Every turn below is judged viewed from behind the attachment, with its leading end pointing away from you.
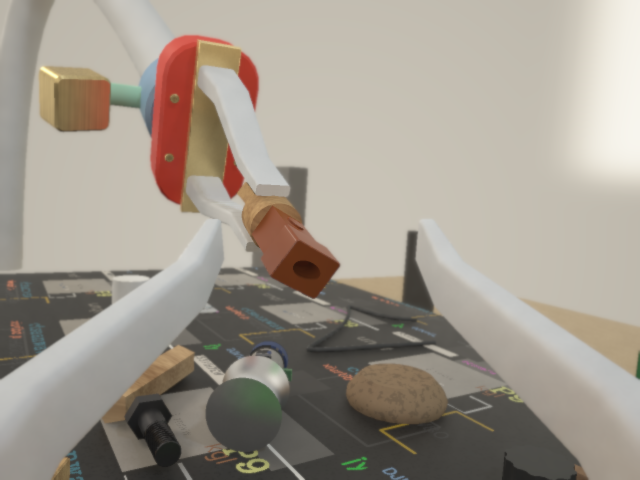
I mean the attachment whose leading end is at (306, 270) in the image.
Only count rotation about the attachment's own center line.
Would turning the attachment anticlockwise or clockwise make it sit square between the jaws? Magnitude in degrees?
clockwise, 27°
